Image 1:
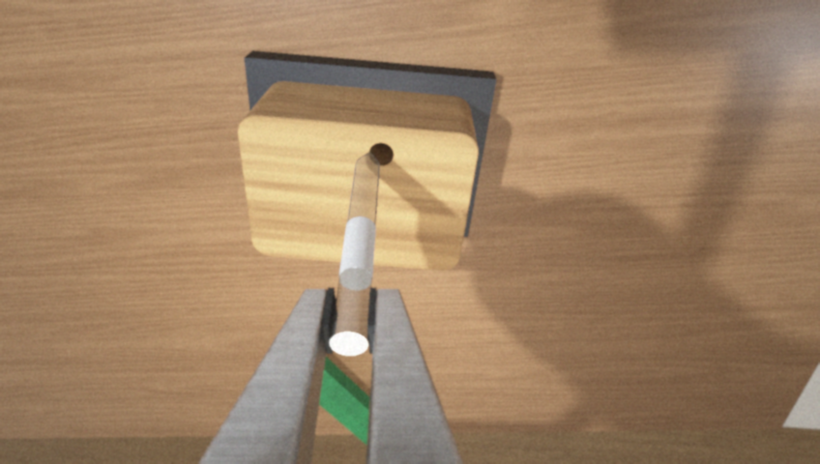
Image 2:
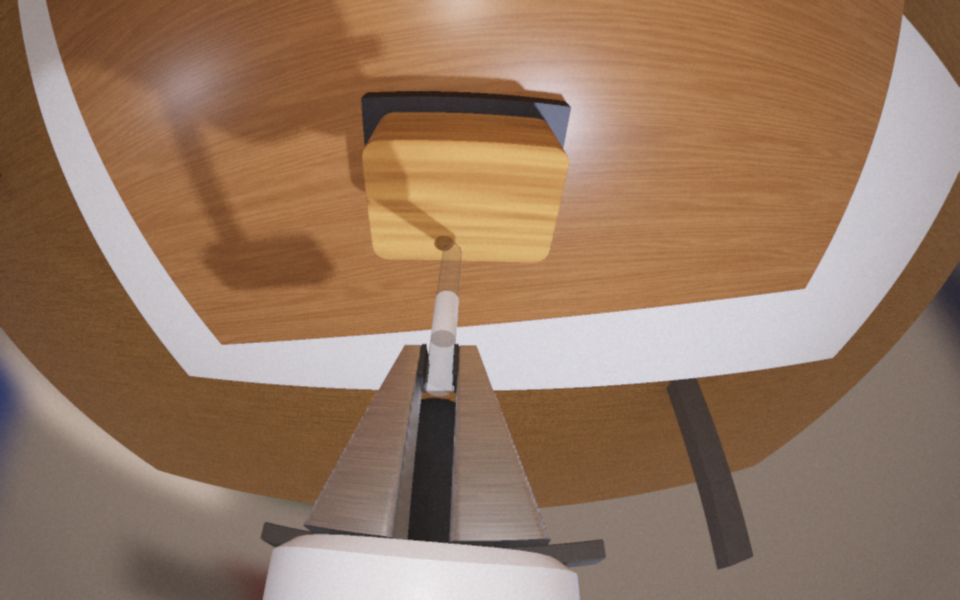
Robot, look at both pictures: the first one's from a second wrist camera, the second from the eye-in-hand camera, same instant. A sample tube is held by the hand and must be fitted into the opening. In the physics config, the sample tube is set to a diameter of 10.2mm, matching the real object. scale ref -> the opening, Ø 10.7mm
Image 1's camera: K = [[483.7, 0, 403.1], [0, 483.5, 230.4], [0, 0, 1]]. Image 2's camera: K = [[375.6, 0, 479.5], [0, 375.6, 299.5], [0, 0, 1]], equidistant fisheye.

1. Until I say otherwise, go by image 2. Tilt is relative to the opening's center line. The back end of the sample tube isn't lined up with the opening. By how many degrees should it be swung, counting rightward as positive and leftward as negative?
+3°

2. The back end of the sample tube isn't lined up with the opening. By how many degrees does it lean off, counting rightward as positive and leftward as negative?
-3°

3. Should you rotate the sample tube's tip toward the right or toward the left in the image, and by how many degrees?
Toward the left, 3°

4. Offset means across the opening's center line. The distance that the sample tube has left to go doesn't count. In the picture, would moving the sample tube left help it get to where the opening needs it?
Yes

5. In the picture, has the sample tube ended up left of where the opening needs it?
No

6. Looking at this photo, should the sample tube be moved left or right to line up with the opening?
It should be moved left.

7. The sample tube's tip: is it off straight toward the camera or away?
Away, by 5°.

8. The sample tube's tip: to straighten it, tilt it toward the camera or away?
Toward, by 5°.

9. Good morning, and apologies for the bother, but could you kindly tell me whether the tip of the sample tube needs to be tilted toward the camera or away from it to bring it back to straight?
Toward
